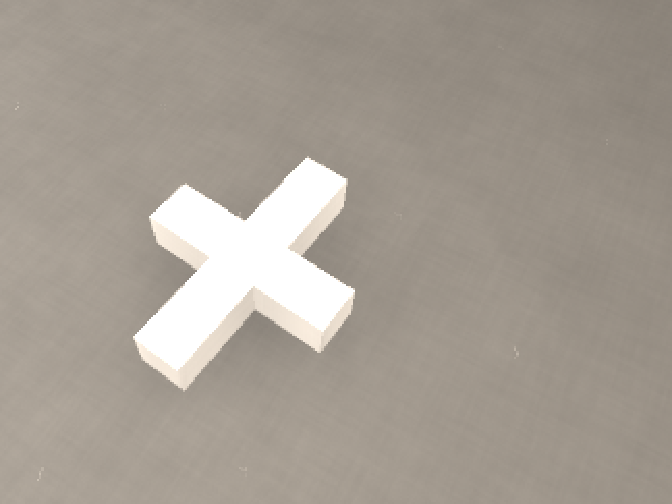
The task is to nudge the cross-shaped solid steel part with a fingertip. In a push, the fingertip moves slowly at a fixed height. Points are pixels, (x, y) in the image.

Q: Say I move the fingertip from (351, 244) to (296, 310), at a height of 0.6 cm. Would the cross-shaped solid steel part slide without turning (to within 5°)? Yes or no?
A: No
